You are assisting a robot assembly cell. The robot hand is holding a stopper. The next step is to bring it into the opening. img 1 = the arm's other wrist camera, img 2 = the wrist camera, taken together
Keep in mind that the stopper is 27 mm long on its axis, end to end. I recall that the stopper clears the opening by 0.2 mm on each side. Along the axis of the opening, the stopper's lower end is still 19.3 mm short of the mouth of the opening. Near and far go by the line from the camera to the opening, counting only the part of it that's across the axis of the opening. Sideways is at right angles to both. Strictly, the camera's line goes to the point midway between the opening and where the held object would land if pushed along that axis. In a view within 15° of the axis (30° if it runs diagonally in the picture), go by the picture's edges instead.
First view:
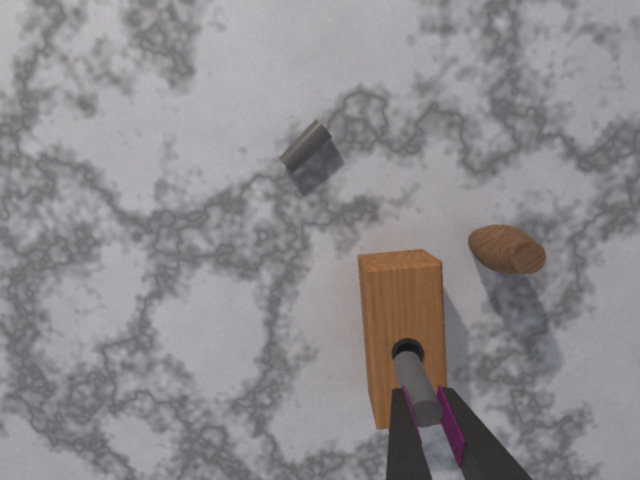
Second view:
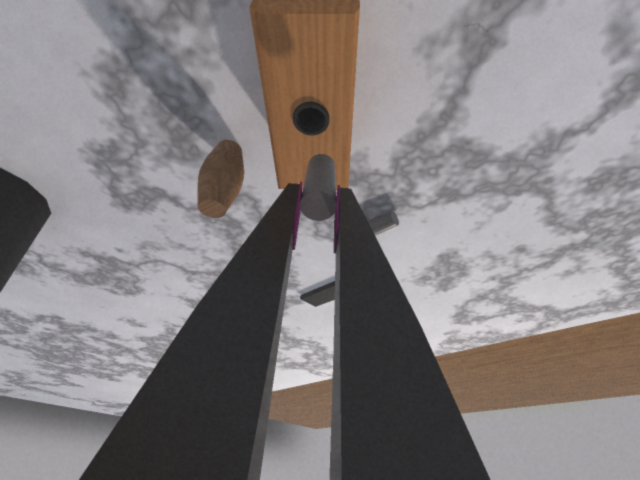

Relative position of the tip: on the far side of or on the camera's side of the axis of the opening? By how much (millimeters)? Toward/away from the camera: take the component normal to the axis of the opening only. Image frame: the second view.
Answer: 7 mm to the far side
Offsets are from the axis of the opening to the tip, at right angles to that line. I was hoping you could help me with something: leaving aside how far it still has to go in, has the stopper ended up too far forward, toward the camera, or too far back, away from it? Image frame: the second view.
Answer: back
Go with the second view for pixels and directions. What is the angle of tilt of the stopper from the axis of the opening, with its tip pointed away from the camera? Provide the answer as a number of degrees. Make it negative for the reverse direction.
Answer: 12
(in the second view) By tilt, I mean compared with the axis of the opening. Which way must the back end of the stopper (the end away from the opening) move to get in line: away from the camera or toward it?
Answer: Away from the camera
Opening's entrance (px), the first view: (408, 354)
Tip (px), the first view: (406, 361)
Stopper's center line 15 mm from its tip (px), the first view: (416, 388)
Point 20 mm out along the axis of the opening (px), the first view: (419, 377)
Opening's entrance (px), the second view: (310, 120)
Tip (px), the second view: (321, 166)
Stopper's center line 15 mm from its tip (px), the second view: (319, 187)
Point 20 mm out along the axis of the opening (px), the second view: (307, 152)
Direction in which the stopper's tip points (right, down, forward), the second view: [0.05, -0.67, 0.74]
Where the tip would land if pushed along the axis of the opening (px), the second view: (323, 135)
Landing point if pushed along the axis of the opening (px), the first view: (396, 341)
